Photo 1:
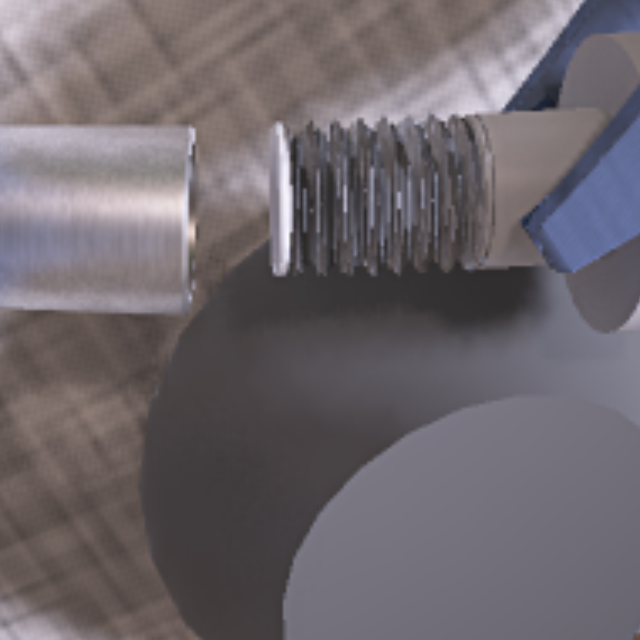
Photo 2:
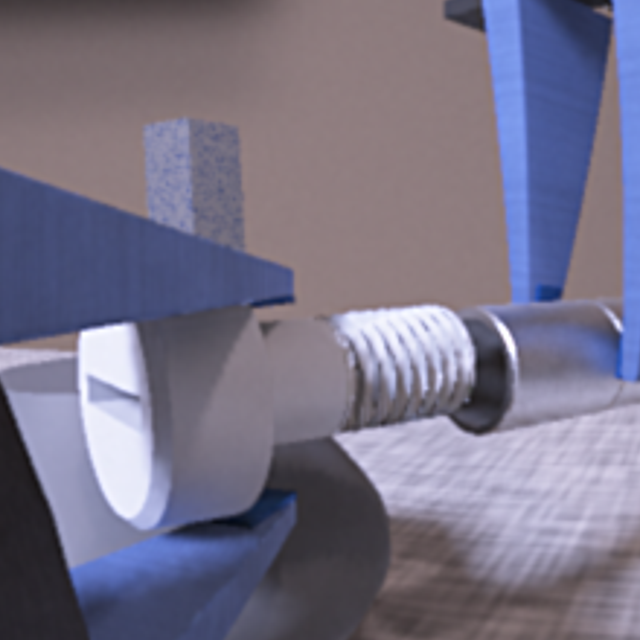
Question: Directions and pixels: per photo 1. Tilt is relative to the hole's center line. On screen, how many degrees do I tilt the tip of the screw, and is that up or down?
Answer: 2°, up
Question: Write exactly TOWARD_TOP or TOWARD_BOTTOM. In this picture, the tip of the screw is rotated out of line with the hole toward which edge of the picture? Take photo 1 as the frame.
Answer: TOWARD_BOTTOM
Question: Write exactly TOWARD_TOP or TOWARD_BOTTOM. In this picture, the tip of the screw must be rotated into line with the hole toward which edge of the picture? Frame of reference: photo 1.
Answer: TOWARD_TOP
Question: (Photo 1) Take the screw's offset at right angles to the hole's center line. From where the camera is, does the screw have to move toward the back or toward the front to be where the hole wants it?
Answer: back
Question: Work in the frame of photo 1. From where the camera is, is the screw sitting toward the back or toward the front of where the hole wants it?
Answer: front
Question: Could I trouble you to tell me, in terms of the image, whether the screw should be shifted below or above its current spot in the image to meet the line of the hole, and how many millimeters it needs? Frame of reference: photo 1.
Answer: Below, 2.7 mm
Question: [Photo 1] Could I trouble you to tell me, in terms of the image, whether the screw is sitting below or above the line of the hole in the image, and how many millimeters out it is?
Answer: Above, 2.7 mm
